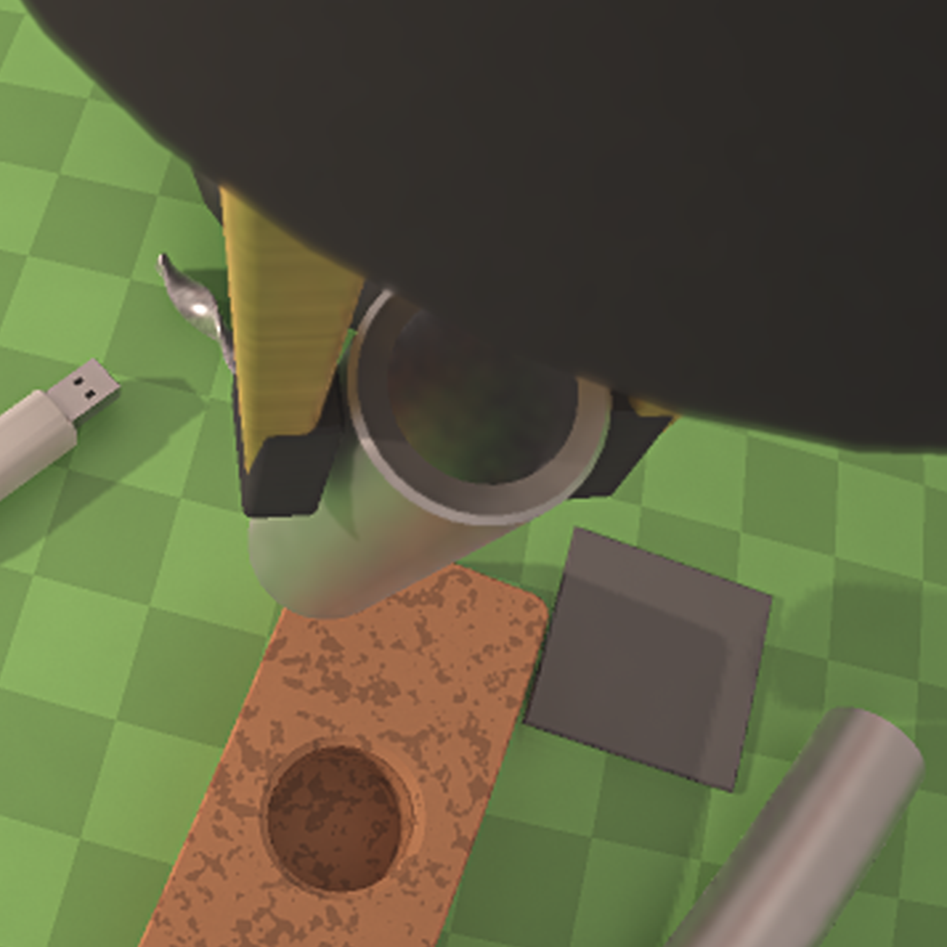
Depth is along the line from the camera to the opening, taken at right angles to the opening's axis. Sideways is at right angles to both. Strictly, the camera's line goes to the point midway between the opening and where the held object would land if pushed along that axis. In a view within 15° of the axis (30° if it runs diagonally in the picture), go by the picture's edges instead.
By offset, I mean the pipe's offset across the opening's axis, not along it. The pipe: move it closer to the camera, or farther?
Closer
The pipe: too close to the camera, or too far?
Too far
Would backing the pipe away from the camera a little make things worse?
Yes
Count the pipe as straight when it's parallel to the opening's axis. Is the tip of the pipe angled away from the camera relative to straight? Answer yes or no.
yes
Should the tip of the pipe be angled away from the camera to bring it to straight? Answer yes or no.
no
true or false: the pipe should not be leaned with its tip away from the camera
true
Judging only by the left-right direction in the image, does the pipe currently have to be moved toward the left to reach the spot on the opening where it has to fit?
No
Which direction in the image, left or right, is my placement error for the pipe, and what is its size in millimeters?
Left, 23.5 mm
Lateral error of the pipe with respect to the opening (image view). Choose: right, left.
Left
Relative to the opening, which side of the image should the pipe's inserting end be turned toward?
Right
